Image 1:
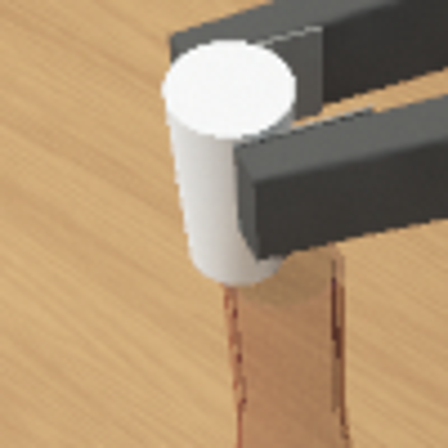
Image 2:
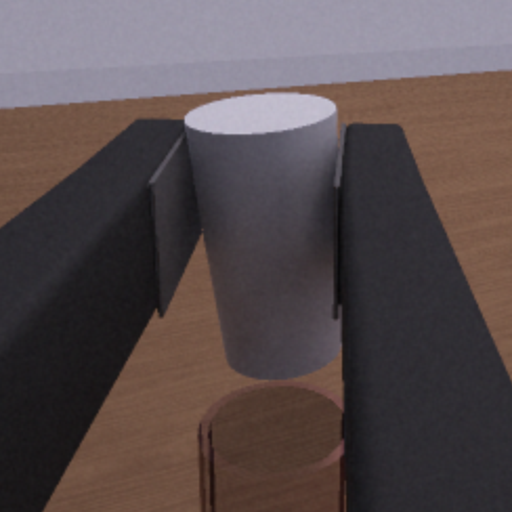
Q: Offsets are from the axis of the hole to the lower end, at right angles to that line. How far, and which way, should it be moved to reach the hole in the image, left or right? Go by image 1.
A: 8.8 mm right

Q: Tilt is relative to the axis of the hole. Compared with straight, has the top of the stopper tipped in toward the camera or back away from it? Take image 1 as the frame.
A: It has tipped 5 degrees in toward the camera.

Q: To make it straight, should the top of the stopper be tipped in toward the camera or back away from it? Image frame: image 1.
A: It should be tipped 5 degrees back away from the camera.

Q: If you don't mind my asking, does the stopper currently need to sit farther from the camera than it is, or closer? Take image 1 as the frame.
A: farther
